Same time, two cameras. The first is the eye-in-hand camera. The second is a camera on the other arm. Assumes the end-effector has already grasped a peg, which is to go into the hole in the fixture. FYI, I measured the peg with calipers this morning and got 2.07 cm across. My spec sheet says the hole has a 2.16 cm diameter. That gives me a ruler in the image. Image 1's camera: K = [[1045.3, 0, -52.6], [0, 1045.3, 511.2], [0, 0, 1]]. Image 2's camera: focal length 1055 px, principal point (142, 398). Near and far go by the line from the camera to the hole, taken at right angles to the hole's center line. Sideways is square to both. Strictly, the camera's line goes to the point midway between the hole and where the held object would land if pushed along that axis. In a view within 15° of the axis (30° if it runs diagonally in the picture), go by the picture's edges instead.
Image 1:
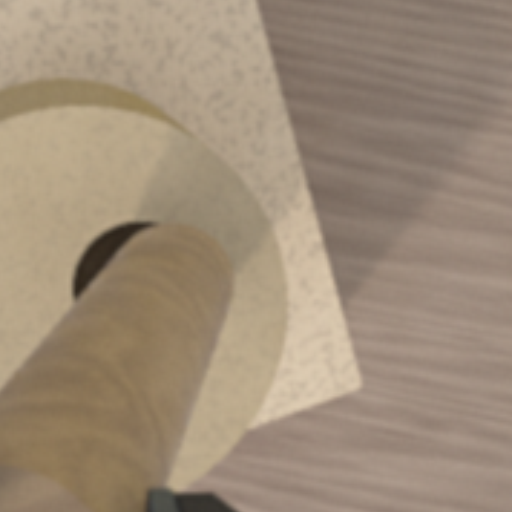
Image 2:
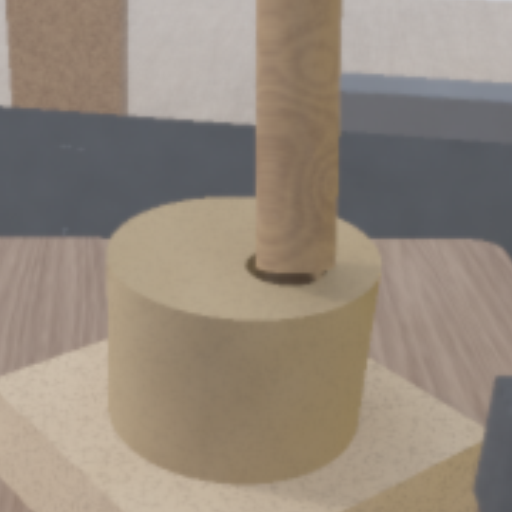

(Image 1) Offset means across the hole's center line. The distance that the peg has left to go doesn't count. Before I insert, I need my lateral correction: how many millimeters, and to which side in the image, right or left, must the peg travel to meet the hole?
5.1 mm, left

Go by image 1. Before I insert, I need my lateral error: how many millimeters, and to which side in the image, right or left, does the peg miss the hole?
5.1 mm, right

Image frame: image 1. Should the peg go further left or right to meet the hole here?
left

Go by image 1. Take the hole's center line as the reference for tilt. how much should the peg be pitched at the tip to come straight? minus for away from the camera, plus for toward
+9°

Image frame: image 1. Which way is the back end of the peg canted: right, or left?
It's canted left.

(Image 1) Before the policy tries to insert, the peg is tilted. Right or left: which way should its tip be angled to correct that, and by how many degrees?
Left, 14 degrees

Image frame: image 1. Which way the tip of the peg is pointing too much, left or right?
It points too much to the right.
